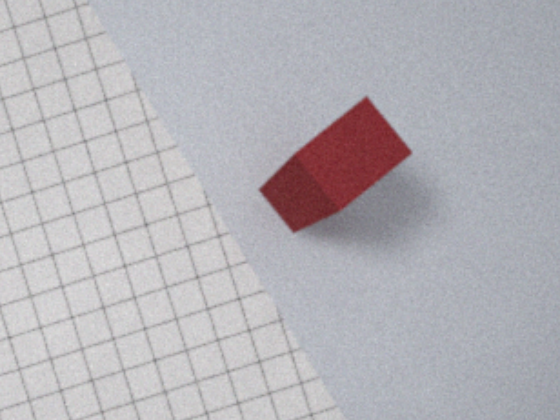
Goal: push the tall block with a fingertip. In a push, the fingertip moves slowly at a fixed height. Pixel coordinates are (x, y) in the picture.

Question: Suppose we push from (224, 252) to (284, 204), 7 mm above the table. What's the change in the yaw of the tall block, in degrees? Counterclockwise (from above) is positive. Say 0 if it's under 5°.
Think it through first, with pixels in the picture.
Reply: In the picture, it goes mostly right.
The center of mass is at (325, 173). Projected to the push's height, it's at (307, 186).
The push's line passes through the center of mass.
Pushing right, through the center of mass, slides it with almost no turn.
Answer: 0
